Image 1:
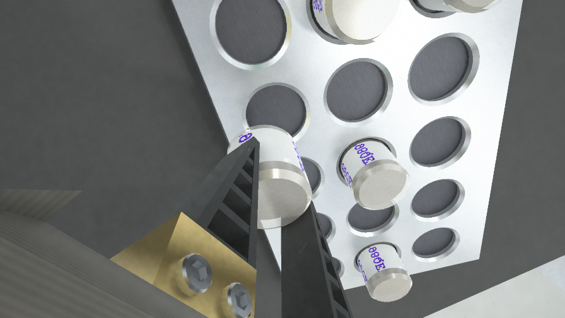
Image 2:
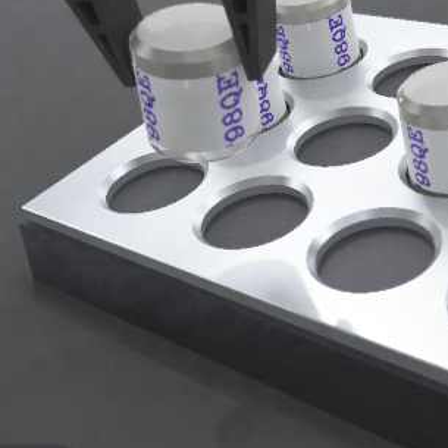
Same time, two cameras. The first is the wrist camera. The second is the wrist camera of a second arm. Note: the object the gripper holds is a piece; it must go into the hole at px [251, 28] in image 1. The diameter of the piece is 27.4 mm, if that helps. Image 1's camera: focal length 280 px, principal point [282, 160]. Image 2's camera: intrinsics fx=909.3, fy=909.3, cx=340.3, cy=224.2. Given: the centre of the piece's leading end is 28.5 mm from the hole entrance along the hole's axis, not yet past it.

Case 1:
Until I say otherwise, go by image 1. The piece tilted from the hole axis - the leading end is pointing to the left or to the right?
Left
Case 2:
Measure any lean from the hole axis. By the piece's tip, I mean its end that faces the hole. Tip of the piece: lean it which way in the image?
Right
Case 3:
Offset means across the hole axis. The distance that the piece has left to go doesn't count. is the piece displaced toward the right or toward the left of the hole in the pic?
toward the right
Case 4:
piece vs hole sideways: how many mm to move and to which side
2.3 mm, left
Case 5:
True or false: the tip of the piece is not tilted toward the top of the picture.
False
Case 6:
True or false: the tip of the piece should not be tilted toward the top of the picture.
True
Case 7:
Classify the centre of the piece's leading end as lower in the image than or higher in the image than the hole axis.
Lower
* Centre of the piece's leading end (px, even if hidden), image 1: [261, 151]
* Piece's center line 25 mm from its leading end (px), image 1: [270, 196]
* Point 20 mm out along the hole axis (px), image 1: [250, 34]
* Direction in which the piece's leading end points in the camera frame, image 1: [-0.17, -0.62, 0.77]
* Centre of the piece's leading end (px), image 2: [205, 135]
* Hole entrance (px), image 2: [153, 179]
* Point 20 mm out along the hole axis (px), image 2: [131, 120]
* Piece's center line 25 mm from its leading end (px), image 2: [191, 42]
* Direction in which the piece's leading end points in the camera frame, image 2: [0.03, 0.78, 0.63]
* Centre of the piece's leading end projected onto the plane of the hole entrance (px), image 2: [235, 229]
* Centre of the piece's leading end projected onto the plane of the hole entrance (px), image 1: [260, 123]
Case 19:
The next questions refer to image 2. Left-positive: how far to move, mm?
16.8 mm
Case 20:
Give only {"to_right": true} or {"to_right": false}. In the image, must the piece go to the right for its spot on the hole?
{"to_right": false}
